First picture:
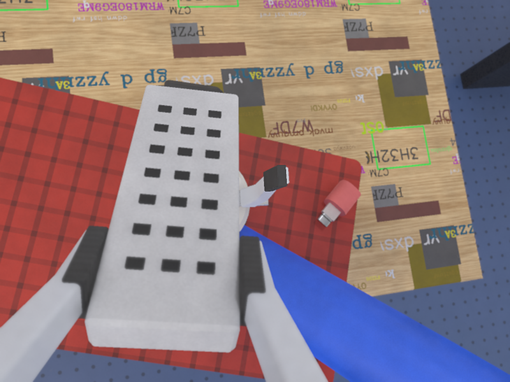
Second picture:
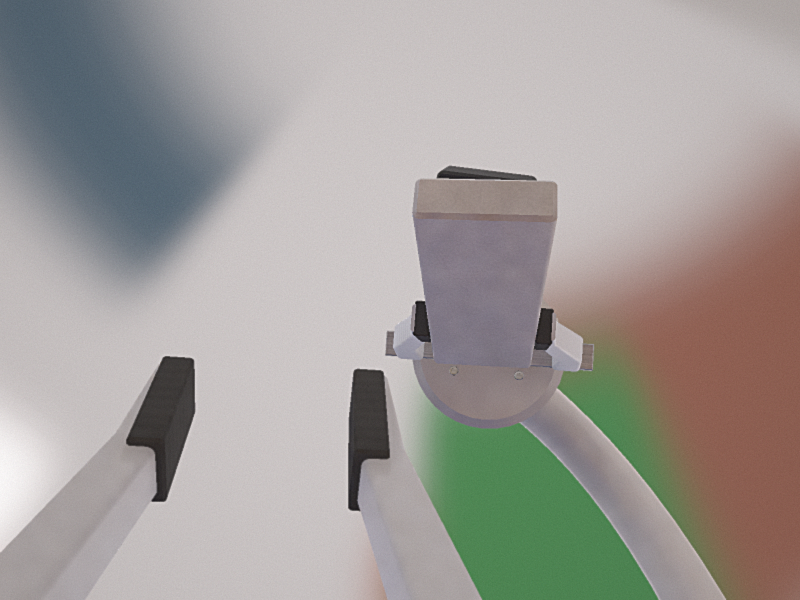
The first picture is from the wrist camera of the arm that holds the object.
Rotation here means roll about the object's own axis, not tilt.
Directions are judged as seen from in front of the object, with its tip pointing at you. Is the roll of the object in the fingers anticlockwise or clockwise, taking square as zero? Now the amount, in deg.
1° anticlockwise

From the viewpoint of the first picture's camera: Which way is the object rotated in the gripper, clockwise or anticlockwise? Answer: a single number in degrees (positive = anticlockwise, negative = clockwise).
-1
